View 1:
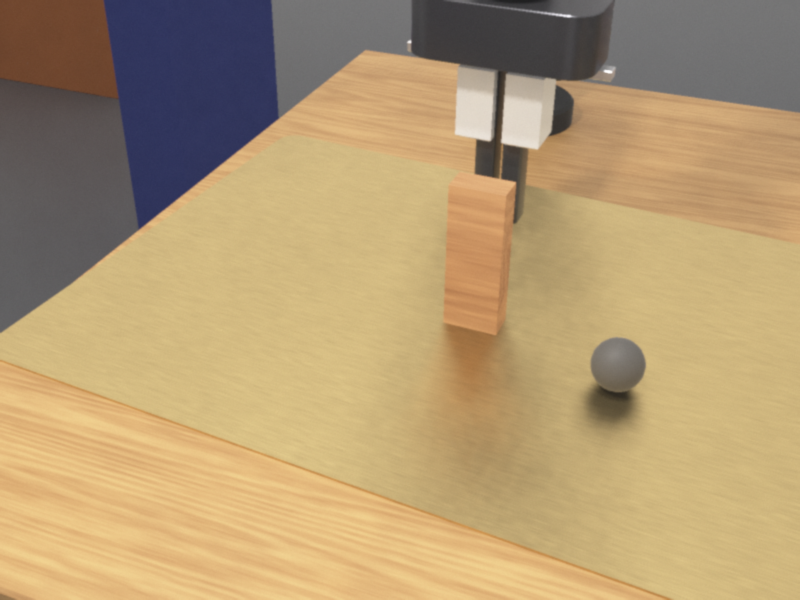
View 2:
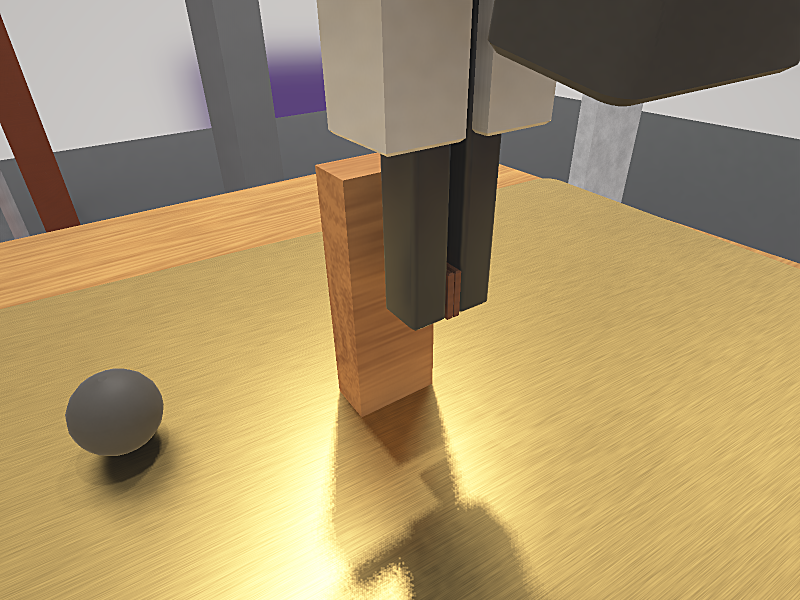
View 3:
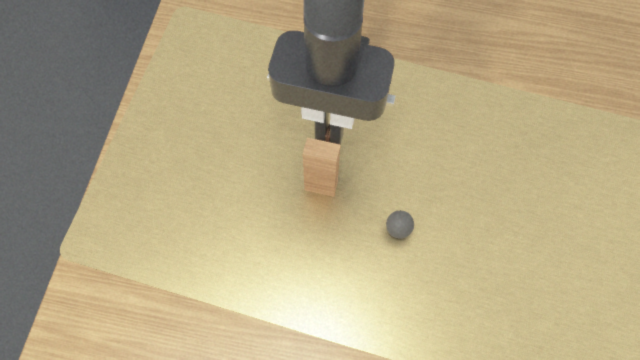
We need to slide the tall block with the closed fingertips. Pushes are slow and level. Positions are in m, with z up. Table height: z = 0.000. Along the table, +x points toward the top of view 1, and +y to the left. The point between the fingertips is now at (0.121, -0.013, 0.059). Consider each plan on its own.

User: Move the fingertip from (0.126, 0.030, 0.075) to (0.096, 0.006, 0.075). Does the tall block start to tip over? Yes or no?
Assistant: Yes

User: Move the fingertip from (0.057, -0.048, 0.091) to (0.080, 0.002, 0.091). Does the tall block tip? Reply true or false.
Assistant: true

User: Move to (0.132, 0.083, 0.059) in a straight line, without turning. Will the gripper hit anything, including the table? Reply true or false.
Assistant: false

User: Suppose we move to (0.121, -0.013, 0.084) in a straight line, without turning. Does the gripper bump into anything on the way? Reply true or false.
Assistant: false

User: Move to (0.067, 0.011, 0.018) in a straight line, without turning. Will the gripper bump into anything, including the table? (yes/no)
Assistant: yes
